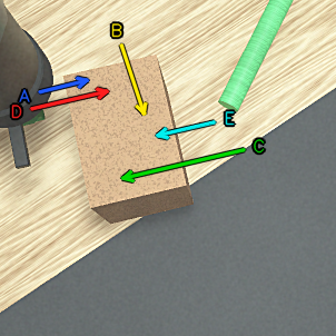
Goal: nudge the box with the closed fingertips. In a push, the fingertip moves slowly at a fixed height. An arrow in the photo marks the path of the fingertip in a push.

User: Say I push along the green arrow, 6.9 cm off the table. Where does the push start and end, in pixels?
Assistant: From [243, 149] to [123, 178]

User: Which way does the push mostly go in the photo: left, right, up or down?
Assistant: left

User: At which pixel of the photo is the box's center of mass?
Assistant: [132, 143]

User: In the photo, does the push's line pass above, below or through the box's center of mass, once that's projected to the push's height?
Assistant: Below it

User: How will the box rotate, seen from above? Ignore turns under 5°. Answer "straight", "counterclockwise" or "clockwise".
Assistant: clockwise
